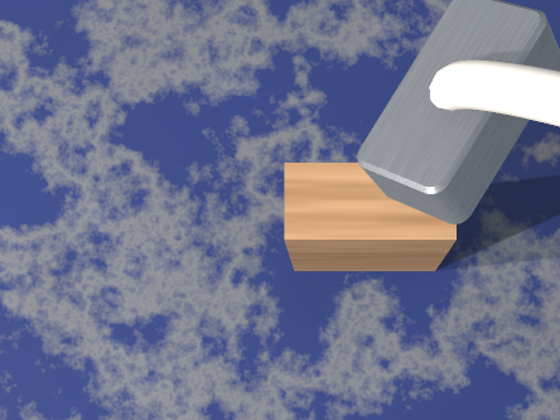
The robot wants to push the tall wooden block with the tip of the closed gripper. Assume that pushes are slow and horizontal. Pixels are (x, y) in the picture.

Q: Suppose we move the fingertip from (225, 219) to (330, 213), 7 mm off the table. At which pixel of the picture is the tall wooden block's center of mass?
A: (367, 222)

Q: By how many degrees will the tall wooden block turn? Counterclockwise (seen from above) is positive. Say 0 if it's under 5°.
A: -33
